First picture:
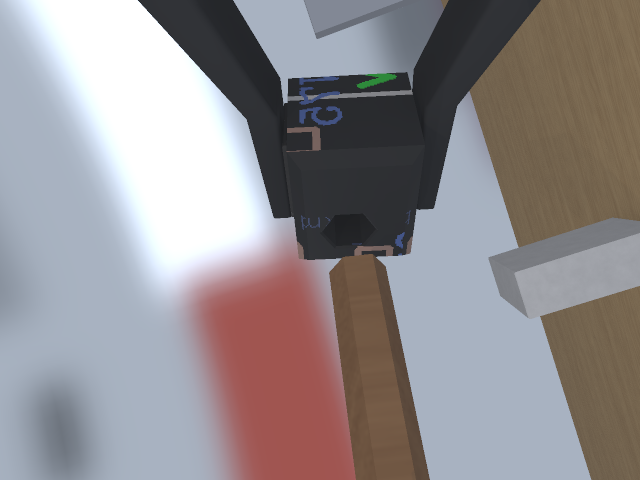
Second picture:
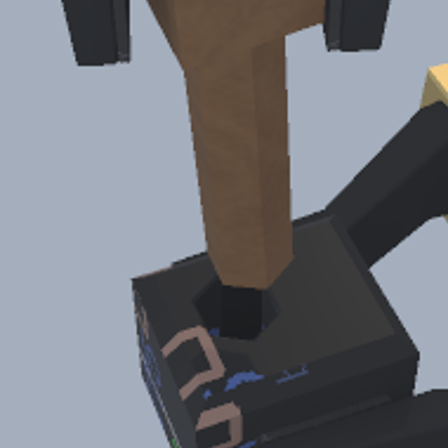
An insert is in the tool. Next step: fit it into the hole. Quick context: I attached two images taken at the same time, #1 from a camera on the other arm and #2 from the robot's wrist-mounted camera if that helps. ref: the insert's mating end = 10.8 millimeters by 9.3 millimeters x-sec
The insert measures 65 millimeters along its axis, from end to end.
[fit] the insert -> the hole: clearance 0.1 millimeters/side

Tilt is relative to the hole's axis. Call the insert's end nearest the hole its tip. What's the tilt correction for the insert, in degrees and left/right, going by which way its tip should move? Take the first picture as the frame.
4° right
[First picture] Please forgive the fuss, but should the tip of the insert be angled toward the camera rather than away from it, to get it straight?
No
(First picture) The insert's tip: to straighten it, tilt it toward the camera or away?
Away, by 5°.
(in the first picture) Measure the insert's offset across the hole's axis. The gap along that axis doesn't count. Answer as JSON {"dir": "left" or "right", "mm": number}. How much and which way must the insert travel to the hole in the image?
{"dir": "left", "mm": 1}
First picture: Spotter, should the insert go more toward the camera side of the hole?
No
